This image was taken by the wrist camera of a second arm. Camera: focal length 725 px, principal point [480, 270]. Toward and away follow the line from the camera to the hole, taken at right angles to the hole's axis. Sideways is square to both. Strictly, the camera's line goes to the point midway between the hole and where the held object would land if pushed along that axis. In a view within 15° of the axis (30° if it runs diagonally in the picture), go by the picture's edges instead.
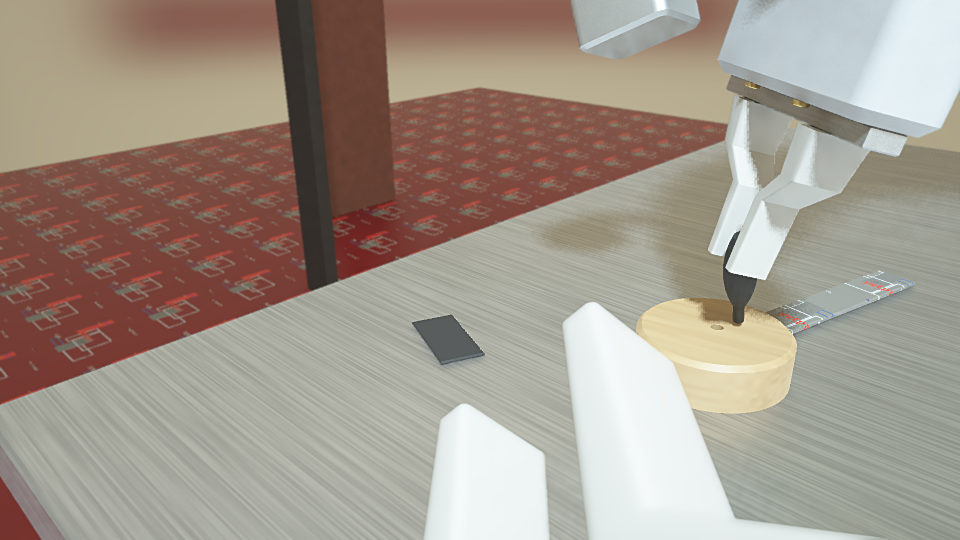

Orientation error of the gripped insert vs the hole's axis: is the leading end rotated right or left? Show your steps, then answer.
Leading end at [738, 320]
20 mm back along its center line: [740, 279]
If it were straight, that would be at [745, 270]
The difference has a component of 4.4 px left
At about 3.0 px/mm, that's 4.4 / 3.0 = 1.5 mm
Its upper end leans asin(1.5 / 20) = 4° that way, so its leading end points right
So: right
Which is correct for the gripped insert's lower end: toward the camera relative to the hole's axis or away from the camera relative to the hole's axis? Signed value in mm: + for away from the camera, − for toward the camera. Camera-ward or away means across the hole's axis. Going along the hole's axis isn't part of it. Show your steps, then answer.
Leading end at [738, 320], hole at [717, 327]
Gap along the axis ≈ 2.5 mm
Pushed straight in, it lands at [737, 325]
Its miss has a component of 4.1 px away from the camera
Scale that way ≈ 1.2 px/mm
Offset = 4.1 / 1.2 = 3.4 mm
So: 3.4
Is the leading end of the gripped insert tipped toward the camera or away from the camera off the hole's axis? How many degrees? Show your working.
If it were straight, the gripped insert would be seen about 64° from end-on
It's seen about 45° from end-on
Its upper end leans 64 - 45 = 19° toward the camera, so its leading end points away from the camera
So: away, 19 deg
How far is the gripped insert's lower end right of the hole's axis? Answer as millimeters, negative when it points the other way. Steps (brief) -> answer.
Leading end at [738, 320], hole at [717, 327]
Gap along the axis ≈ 2.5 mm
Pushed straight in, it lands at [737, 325]
Its miss has a component of 20.0 px right
Scale that way ≈ 2.87 px/mm
Offset = 20.0 / 2.87 = 7.0 mm
So: 7.0
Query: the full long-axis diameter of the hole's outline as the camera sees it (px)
13 px
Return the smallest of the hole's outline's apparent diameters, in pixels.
6 px
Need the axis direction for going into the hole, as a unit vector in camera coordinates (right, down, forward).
[0.01, 0.92, 0.39]
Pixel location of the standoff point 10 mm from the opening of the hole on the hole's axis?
[720, 302]
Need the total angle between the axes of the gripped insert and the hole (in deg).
20 deg
